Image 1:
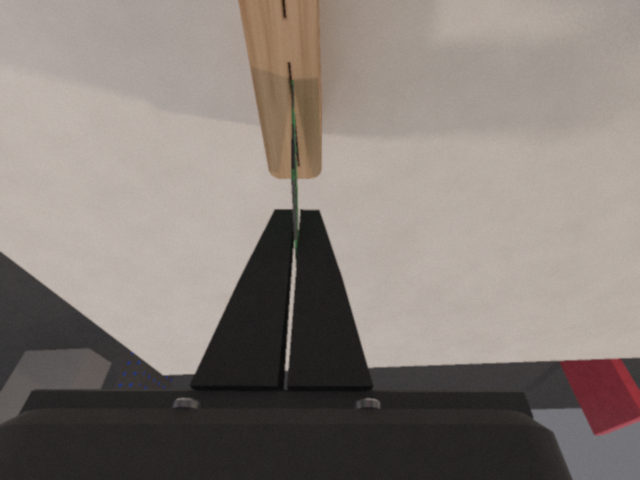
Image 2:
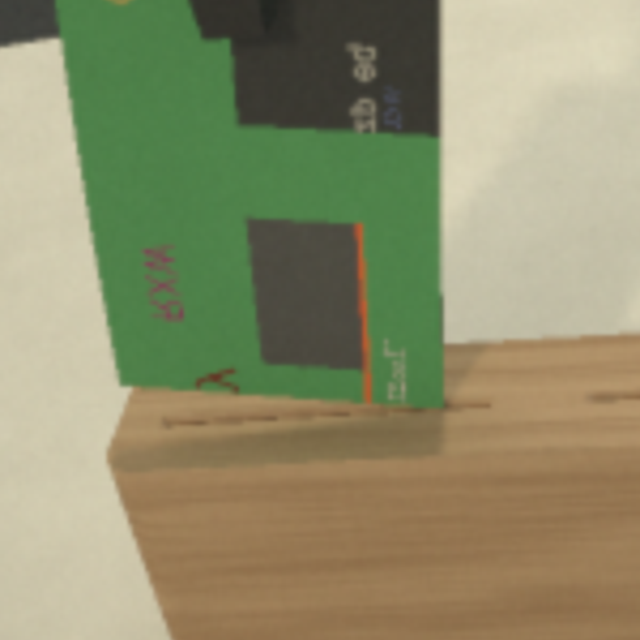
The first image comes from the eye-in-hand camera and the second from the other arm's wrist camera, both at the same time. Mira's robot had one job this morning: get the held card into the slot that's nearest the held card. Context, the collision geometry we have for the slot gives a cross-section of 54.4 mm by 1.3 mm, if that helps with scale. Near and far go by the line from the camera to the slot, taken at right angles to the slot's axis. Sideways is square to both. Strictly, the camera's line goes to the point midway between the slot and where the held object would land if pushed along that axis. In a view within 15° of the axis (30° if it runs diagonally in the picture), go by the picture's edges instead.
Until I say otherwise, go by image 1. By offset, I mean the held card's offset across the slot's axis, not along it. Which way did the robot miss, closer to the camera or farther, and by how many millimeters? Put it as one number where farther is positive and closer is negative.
+6.6 mm

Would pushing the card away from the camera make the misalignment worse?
Yes

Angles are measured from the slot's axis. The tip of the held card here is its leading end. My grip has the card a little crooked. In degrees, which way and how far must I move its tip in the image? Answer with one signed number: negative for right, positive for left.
-3°

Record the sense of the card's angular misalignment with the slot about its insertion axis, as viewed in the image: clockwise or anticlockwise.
clockwise

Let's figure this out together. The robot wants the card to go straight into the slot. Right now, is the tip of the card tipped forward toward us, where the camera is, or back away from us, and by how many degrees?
Back away from us, 8 degrees.

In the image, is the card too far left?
No

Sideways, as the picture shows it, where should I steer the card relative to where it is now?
Further left

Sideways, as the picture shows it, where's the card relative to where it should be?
Too far right
